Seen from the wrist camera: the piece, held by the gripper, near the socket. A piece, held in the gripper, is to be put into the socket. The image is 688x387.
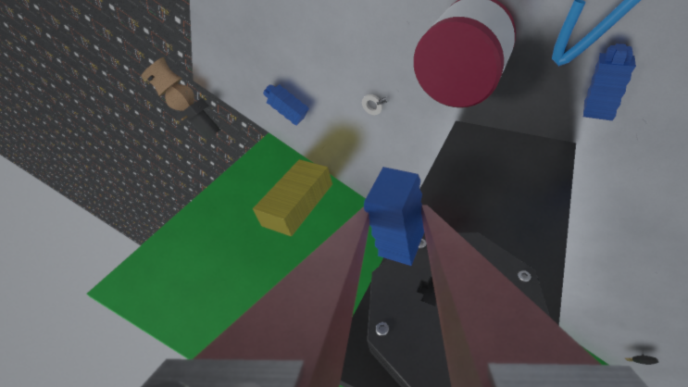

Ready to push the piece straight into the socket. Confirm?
Not yet. Tilt the piece's back end 3° right and 5° farther from the camera, pivoting on its tip. Shift the piece 13.3 mm right and 7.5 mm closer to the camera. Then slide it straight in.

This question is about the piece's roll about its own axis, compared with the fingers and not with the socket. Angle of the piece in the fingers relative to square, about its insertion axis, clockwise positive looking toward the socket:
+21°

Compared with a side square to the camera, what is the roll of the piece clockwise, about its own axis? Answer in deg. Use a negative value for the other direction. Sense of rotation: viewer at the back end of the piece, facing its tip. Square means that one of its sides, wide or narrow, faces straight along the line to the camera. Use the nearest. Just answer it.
30
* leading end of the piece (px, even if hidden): (403, 250)
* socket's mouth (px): (432, 290)
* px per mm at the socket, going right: 2.1
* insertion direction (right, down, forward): [0.06, 0.73, 0.68]
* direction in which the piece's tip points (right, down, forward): [0.12, 0.66, 0.74]
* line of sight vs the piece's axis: 30°
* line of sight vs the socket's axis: 29°

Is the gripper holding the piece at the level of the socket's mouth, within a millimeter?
no
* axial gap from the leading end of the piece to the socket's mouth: 22.0 mm
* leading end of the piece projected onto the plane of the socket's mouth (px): (405, 276)
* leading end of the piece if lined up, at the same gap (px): (433, 264)
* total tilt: 6°
